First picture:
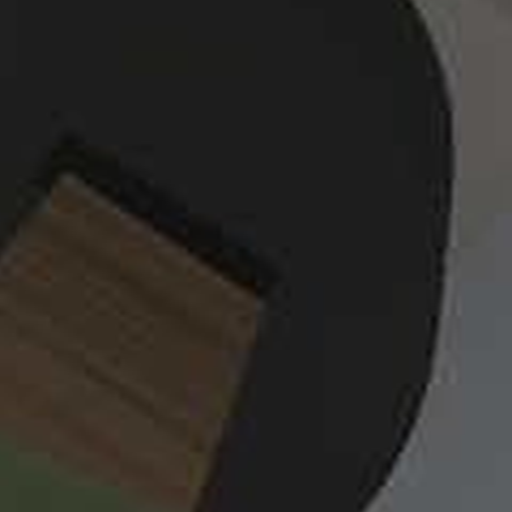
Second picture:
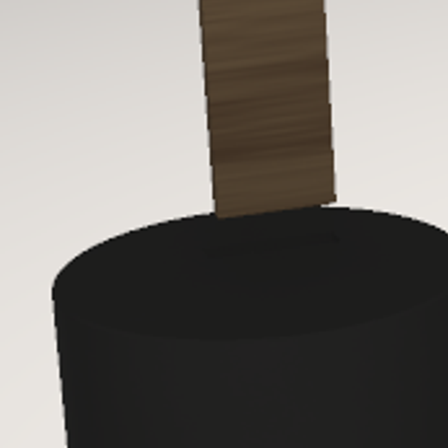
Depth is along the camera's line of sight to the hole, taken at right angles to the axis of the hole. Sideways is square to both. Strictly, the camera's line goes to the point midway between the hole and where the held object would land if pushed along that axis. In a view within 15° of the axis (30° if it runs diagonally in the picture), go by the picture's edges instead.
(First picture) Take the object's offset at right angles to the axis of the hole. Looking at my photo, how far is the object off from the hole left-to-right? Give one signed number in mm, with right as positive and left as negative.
+0.8 mm

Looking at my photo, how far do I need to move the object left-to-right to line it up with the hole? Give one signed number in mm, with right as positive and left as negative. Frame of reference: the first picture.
-0.8 mm
